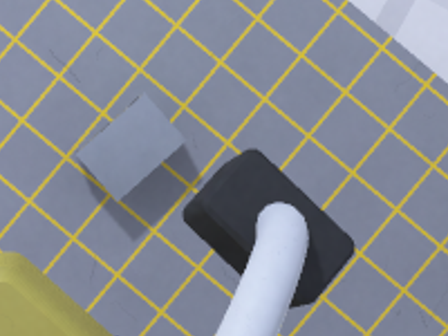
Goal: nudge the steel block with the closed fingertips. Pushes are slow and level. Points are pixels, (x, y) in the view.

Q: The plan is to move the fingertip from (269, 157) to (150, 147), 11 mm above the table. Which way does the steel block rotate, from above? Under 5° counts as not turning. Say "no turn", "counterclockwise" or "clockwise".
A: counterclockwise
